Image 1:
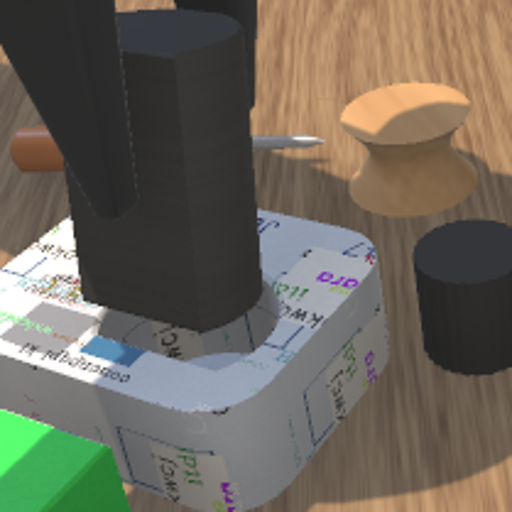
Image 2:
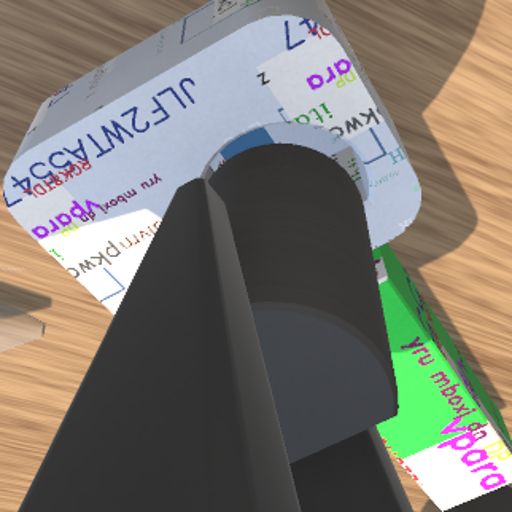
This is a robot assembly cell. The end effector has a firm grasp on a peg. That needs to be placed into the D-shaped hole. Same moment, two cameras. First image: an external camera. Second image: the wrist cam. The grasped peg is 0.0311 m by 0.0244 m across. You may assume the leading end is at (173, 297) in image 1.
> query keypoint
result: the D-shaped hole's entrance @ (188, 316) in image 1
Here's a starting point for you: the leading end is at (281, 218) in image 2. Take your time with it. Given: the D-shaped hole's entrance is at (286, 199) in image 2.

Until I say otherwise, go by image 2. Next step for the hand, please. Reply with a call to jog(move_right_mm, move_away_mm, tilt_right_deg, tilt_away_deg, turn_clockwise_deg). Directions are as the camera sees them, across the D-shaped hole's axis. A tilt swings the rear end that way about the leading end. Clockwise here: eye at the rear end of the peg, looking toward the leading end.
jog(1.4, -1.2, 5, 9, 1)
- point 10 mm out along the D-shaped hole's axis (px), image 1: (176, 270)
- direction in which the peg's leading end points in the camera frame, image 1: [0.03, 0.93, 0.37]
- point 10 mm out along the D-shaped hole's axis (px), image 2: (290, 232)
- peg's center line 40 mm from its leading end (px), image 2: (273, 370)
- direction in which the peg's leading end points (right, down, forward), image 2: [-0.01, -0.37, 0.93]
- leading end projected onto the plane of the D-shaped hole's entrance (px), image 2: (280, 205)
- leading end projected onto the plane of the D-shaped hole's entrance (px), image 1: (178, 316)
